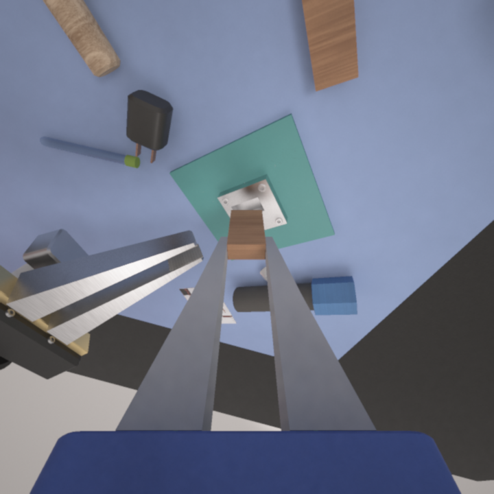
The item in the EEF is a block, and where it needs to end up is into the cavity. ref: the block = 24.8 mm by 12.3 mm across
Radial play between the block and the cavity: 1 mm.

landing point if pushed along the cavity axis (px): [250, 203]
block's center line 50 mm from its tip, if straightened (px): [233, 259]
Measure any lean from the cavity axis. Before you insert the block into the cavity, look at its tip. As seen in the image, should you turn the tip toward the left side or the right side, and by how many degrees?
The right side, 7 degrees
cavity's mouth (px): [247, 208]
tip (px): [246, 216]
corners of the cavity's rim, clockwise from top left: [230, 206], [257, 197], [264, 210], [238, 219]
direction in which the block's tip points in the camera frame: [0.00, -0.55, 0.84]
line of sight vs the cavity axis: 35°
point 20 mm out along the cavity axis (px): [243, 222]
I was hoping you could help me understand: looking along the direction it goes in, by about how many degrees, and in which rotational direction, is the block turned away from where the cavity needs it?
27° clockwise
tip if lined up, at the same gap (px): [243, 221]
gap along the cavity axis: 19 mm
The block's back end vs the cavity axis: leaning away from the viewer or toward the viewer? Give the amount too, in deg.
toward, 11°
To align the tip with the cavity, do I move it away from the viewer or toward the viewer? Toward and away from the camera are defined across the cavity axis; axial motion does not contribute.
away
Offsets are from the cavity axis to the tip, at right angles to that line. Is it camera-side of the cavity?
Yes.
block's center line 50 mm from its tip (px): [246, 251]
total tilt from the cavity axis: 14°
